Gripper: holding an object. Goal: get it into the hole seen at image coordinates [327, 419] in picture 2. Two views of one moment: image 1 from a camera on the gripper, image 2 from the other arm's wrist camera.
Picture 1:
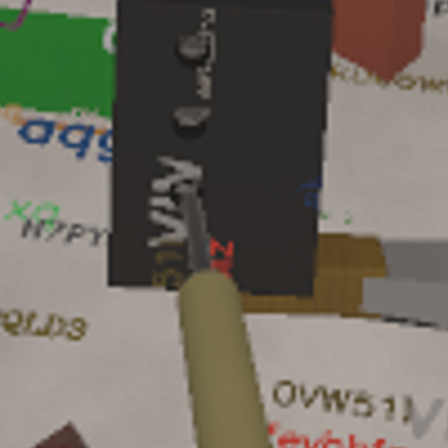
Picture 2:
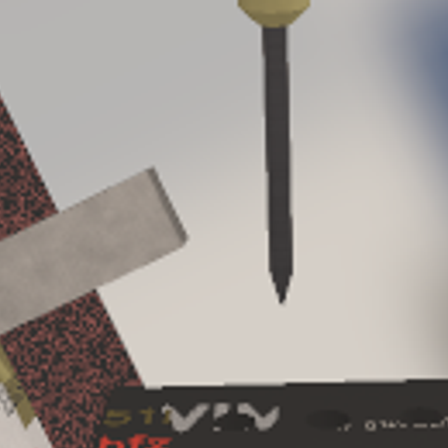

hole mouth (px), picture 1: (189, 123)
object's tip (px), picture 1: (189, 192)
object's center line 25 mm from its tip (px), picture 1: (203, 272)
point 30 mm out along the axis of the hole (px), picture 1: (182, 207)
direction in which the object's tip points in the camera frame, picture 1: [-0.09, -0.31, 0.95]
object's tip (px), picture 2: (282, 303)
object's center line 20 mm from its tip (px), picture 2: (277, 125)
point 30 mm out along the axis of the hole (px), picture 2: (320, 154)
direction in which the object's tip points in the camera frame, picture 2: [0.03, 0.93, 0.35]
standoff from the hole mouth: 14 mm
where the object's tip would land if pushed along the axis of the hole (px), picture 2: (286, 422)
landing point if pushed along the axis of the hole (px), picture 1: (192, 154)
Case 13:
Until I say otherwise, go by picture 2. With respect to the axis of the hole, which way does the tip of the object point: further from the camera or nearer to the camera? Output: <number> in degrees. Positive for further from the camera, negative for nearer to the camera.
5.3
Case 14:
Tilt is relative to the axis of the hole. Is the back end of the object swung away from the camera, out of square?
No
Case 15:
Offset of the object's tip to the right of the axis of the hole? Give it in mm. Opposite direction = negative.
-5
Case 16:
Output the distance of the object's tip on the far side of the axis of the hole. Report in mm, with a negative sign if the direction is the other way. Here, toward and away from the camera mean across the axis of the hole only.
-1
